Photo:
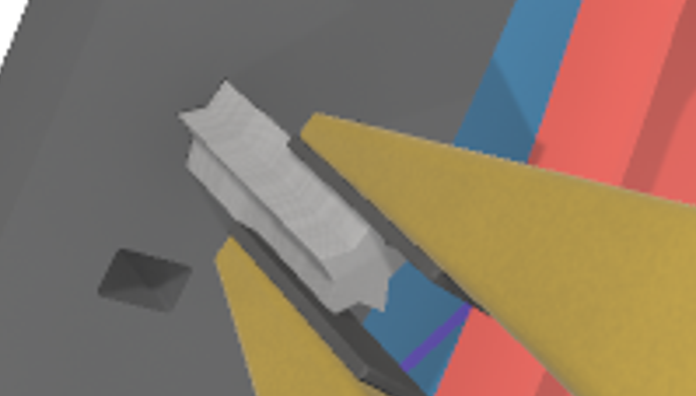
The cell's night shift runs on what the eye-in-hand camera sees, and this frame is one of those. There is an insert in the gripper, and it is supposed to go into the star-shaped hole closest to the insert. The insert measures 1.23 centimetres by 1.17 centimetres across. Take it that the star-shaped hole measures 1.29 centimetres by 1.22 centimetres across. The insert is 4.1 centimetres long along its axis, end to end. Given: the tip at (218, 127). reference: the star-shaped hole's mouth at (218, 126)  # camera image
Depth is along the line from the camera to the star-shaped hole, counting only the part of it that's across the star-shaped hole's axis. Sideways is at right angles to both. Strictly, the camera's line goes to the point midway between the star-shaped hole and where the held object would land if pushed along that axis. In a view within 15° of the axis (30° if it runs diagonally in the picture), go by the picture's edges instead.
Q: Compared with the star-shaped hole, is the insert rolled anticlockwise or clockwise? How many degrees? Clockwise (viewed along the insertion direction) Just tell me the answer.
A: 0°
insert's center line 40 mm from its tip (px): (362, 270)
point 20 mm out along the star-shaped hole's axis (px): (284, 191)
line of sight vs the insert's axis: 34°
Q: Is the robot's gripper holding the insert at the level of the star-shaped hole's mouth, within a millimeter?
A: yes
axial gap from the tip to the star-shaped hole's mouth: 0.2 mm
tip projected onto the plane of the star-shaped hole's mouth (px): (217, 126)
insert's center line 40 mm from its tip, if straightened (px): (362, 270)
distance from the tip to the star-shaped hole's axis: 0.1 mm
